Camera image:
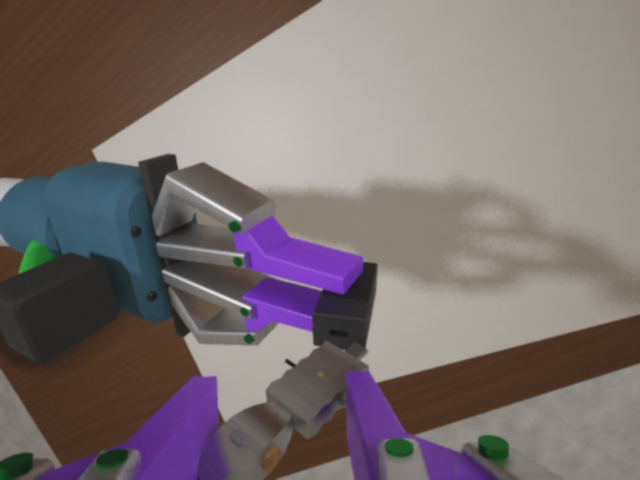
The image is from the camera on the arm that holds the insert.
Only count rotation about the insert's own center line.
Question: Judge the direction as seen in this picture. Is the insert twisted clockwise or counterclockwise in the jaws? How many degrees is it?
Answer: Counterclockwise, 0.3°
